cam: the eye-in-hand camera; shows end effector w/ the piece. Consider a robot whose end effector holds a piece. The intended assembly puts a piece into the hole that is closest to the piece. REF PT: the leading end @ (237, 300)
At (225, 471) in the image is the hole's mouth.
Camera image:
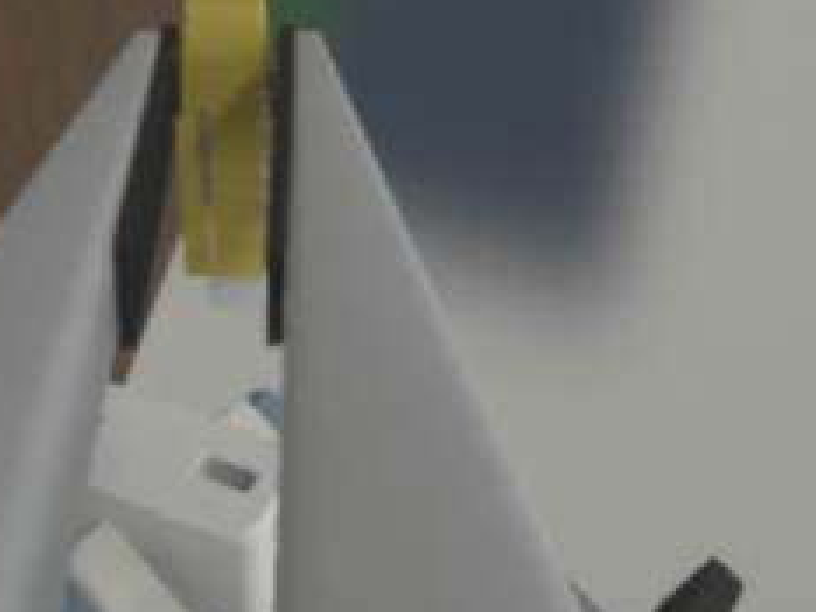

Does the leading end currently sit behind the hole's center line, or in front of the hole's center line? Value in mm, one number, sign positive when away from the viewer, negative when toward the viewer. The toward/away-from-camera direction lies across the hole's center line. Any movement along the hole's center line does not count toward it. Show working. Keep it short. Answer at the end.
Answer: Leading end at (237, 300), hole at (225, 471)
Gap along the axis ≈ 21.8 mm
Pushed straight in, it lands at (241, 440)
Its miss has a component of 30.1 px away from the viewer
Scale that way ≈ 6.21 px/mm
Offset = 30.1 / 6.21 = 4.8 mm
Answer: 4.8
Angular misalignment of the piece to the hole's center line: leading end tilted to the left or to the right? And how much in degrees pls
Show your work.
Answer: Leading end at (237, 300)
30 mm back along its center line: (228, 83)
If it were straight, that would be at (232, 84)
The difference has a component of 4.8 px to the left
At about 8.89 px/mm, that's 4.8 / 8.89 = 0.5 mm
Its back end leans asin(0.5 / 30) = 1° that way, so its leading end points to the right
Answer: right, 1 degree
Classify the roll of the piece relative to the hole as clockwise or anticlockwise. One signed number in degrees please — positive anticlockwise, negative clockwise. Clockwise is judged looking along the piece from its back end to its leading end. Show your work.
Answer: Across its leading end, its midline runs from (210, 300) to (265, 299)
Matched to the hole, that would run from (213, 293) to (262, 307)
So it's rolled about 24° anticlockwise
Answer: 24
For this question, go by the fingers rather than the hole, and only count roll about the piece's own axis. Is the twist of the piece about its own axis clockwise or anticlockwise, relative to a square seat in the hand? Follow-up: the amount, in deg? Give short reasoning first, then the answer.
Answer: Across its leading end, its midline runs from (210, 300) to (265, 299)
Square in the fingers, that would run from (210, 300) to (265, 299)
So it's rolled about 0°
Answer: 0 degrees
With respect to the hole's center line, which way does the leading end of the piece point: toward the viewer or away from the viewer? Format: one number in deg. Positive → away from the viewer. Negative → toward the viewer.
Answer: 0
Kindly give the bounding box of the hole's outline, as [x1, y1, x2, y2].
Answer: [192, 452, 259, 491]
